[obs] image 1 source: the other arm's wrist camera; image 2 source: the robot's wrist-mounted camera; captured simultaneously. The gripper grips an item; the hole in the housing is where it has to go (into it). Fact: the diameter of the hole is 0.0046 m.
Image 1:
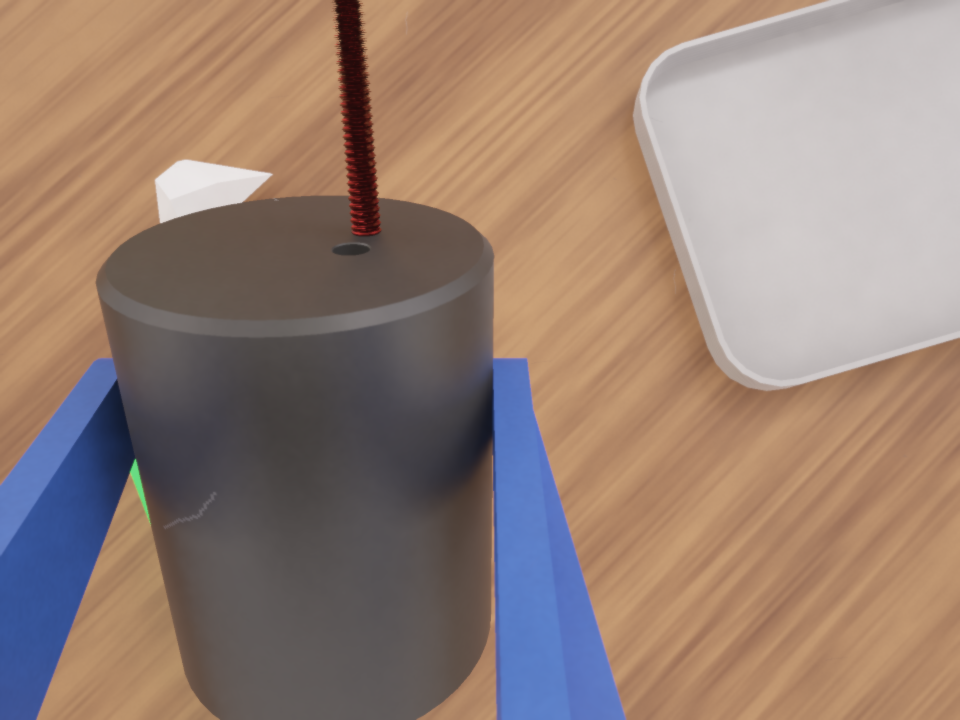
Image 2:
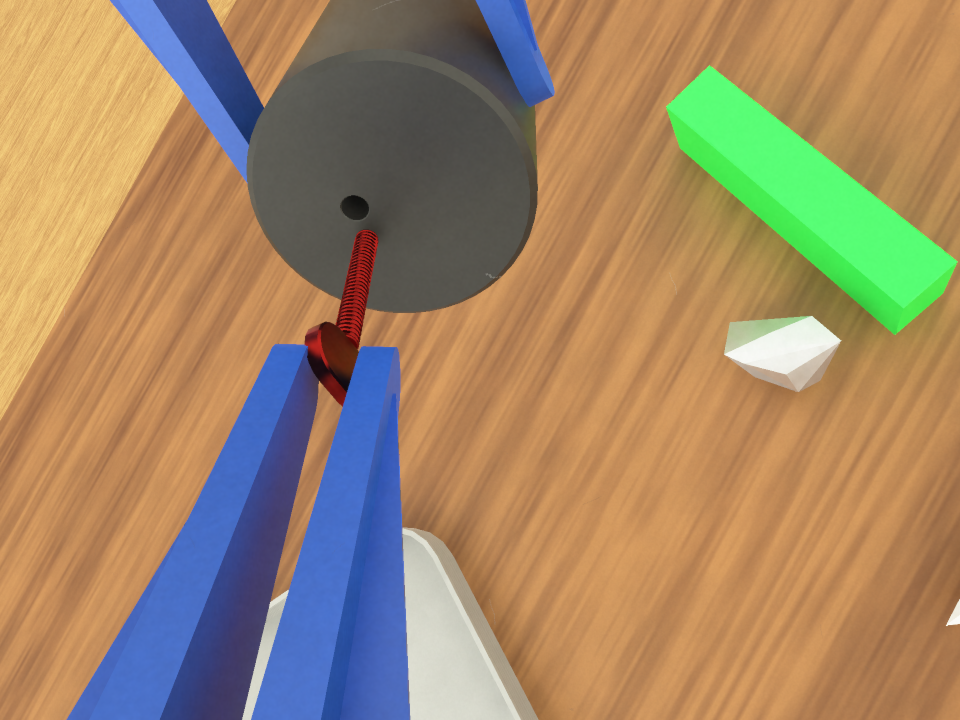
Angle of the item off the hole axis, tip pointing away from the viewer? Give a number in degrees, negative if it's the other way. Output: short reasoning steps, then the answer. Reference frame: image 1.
If it were straight, the item would be seen about 72° from end-on
It's seen about 74° from end-on
Its rear end leans 74 - 72 = 2° away from the viewer, so its tip points toward the viewer
Answer: -2
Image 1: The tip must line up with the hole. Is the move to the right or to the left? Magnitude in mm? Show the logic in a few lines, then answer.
Tip at (366, 232), hole at (351, 248)
Gap along the axis ≈ 0.2 mm
Pushed straight in, it lands at (366, 234)
Its miss has a component of 16.5 px to the right
Scale that way ≈ 8.0 px/mm
Offset = 16.5 / 8.0 = 2.1 mm
Answer: Left, 2.1 mm
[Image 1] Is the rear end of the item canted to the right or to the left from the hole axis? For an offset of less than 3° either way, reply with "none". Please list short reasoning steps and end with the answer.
Tip at (366, 232)
20 mm back along its center line: (352, 69)
If it were straight, that would be at (355, 69)
The difference has a component of 2.9 px to the left
At about 8.52 px/mm, that's 2.9 / 8.52 = 0.3 mm
Its rear end leans asin(0.3 / 20) = 1° that way, so its tip points to the right
Answer: none
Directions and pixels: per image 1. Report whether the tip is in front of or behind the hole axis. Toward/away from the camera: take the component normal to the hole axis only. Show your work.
Image 1: tip at (366, 232), hole at (351, 248)
Image 2: tip at (367, 238), hole at (355, 208)
Let g be the gap along the axis, d the offset away from image 1's camera, and s the offset to the right in image 1
s ≈ 2.1 mm
In image 1 it looks 2.0 mm out along the axis: 0.95 g + 0.33 d = 2.0
In image 2 it looks 3.4 mm across the axis (right is positive): 0.84 d - 0.54 s = 3.4
Solving: g = 0.2 mm, d = 5.4 mm
Answer: Behind
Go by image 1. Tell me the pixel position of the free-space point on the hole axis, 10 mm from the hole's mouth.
(345, 167)
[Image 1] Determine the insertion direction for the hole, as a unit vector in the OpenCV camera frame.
[0.00, 0.89, 0.45]
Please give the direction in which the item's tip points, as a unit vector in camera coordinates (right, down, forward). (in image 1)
[0.02, 0.90, 0.43]
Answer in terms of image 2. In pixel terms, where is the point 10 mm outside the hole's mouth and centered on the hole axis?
(345, 239)
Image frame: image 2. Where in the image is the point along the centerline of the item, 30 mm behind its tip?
(343, 351)
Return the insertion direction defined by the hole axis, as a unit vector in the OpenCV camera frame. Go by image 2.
[0.04, -0.63, 0.77]
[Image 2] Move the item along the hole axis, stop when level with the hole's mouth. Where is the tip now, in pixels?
(367, 238)
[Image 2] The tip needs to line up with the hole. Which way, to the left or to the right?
Left
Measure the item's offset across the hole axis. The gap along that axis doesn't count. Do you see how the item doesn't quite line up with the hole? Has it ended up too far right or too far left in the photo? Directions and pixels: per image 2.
It's ended up too far right.
